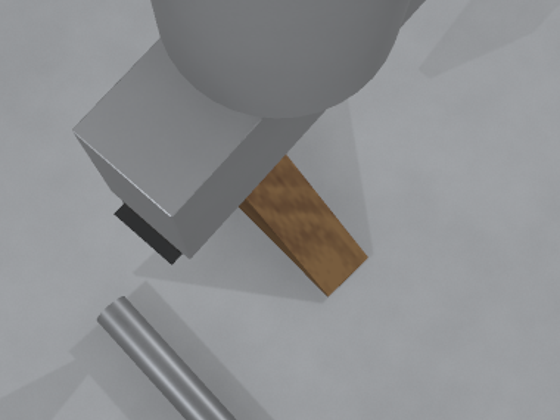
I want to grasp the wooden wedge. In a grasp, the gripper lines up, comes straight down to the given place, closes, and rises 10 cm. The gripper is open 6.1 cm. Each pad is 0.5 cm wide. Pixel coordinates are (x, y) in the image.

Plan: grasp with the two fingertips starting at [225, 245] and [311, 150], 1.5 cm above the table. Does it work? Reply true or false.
true
